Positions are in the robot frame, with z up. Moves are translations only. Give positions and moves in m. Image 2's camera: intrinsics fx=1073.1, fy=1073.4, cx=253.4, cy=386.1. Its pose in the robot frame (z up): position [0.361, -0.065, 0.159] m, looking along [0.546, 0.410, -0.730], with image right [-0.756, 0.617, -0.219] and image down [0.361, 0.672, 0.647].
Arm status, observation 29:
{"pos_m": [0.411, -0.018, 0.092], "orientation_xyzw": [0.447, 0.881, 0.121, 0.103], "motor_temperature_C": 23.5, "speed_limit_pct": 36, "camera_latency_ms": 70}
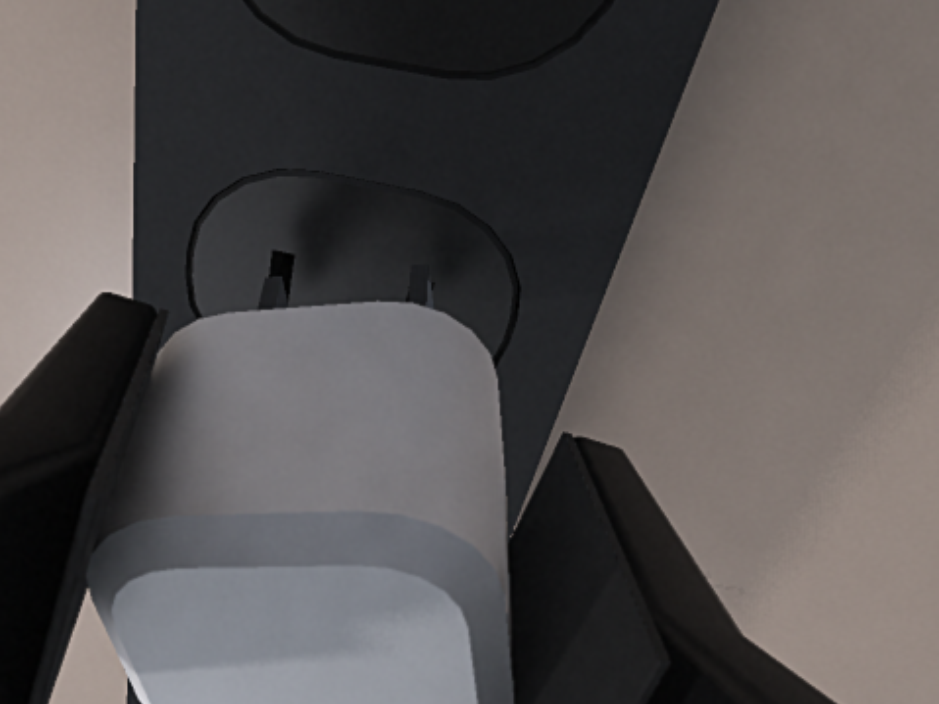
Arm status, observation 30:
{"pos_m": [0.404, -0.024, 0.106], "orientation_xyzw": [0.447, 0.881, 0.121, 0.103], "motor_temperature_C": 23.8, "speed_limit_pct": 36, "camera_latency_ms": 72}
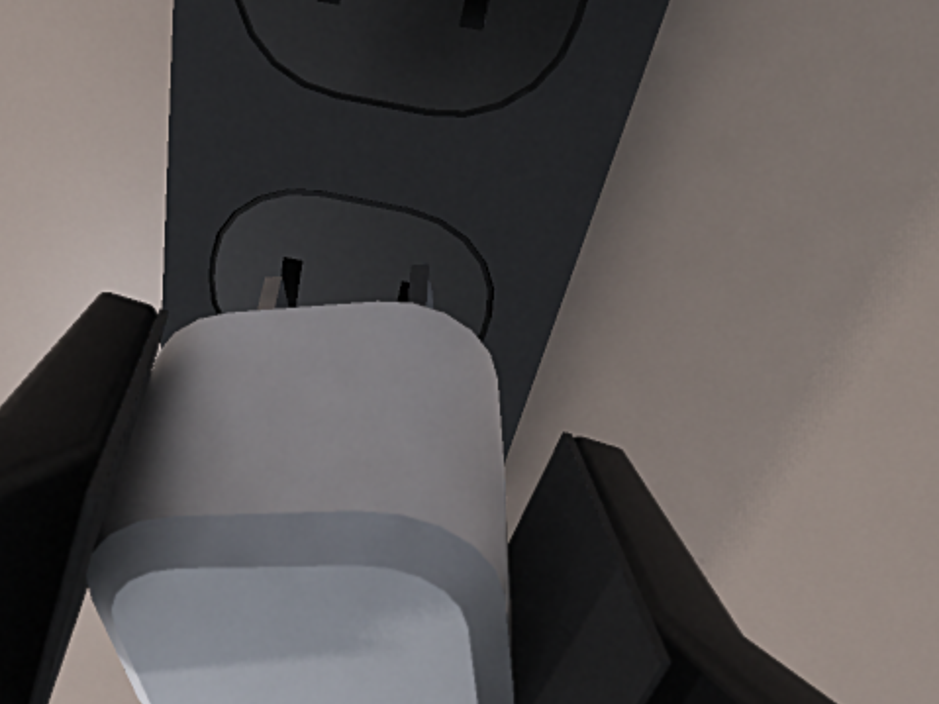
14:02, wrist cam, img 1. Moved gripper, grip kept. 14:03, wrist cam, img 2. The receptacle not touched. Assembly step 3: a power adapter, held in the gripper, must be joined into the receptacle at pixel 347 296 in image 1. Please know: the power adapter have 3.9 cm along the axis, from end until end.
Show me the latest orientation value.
[0.447, 0.881, 0.121, 0.103]

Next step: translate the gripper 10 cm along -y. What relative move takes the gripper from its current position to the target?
[0.000, -0.100, 0.000]

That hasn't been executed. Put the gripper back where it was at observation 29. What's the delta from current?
[0.007, 0.006, -0.014]
